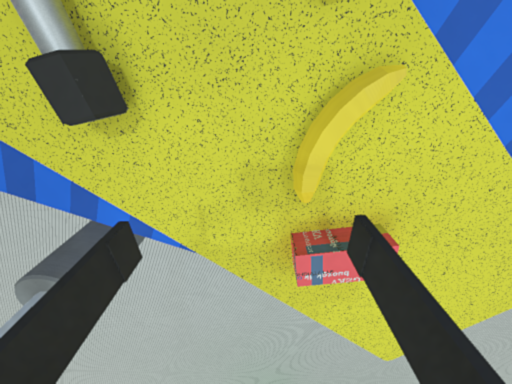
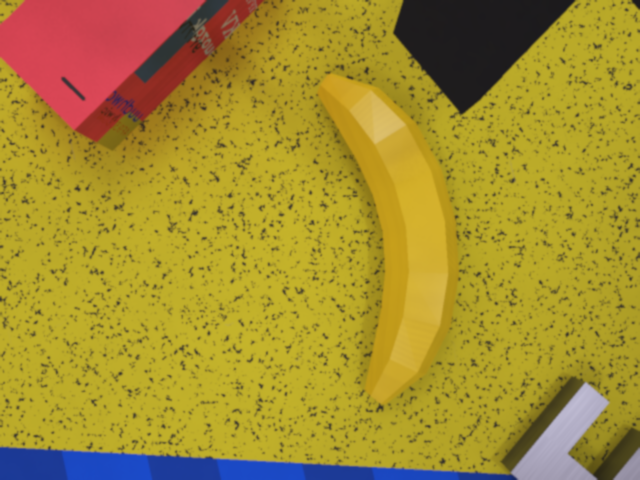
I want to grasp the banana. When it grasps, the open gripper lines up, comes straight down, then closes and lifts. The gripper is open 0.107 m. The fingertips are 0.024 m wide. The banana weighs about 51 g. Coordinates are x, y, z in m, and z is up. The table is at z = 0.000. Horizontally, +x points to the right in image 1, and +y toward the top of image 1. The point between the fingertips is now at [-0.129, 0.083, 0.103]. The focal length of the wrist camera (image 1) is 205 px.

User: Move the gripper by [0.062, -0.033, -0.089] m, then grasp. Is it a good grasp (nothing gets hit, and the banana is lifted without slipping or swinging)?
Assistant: No

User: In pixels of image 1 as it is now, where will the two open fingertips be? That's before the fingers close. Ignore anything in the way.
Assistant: [257, 204] and [370, 201]

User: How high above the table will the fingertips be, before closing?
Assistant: 0.014 m

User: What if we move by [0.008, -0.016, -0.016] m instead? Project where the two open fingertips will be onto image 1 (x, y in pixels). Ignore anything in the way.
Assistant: [170, 242] and [347, 237]

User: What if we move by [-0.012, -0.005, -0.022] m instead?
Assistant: [137, 221] and [313, 216]
